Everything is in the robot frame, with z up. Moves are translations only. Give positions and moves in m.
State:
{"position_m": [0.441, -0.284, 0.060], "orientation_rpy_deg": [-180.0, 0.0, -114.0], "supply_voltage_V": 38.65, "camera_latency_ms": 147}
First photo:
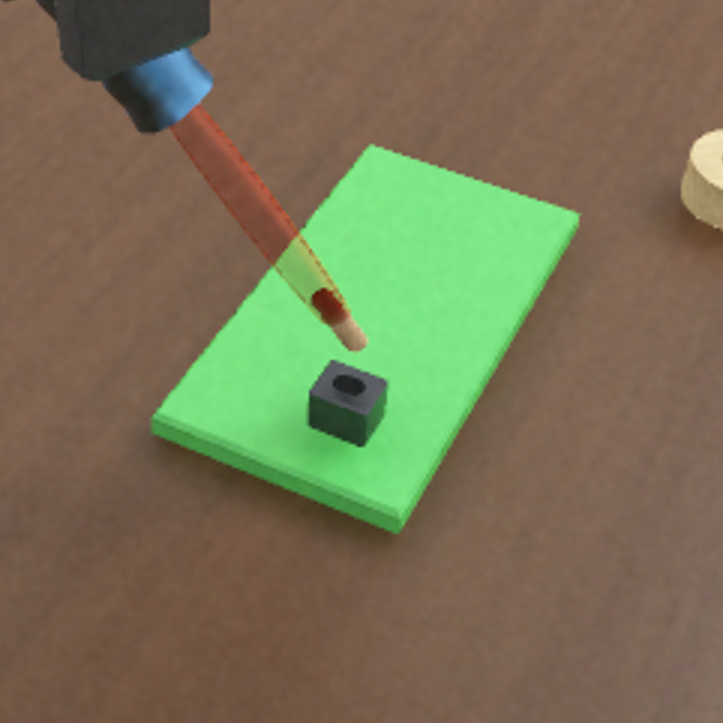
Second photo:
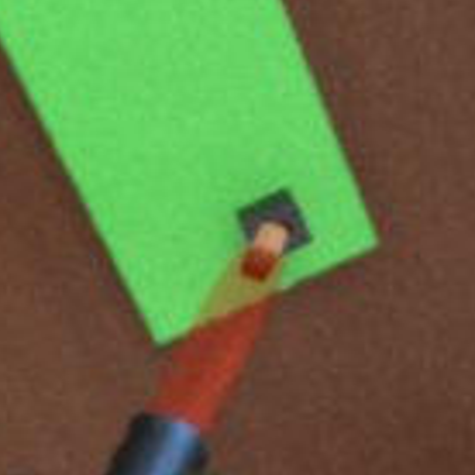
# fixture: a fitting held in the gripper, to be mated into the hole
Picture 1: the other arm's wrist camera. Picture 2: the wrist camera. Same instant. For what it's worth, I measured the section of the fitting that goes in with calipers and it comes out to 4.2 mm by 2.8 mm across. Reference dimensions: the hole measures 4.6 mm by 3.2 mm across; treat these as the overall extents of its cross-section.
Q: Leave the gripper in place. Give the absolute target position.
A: [0.441, -0.284, 0.060]
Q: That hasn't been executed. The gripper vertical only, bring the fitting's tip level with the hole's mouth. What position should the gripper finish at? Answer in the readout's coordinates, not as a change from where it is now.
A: [0.441, -0.284, 0.055]
